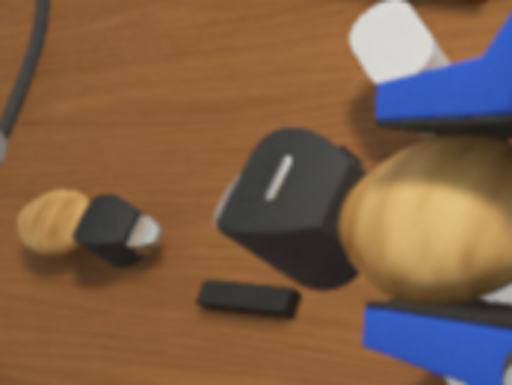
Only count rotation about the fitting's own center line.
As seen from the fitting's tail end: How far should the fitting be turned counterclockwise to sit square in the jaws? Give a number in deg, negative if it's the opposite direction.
27
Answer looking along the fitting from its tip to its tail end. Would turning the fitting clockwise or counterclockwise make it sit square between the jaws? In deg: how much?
clockwise, 27 degrees
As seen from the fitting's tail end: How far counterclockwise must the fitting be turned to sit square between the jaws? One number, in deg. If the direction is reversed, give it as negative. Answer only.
27
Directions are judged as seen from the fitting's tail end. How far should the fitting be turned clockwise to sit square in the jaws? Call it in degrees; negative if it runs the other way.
-27
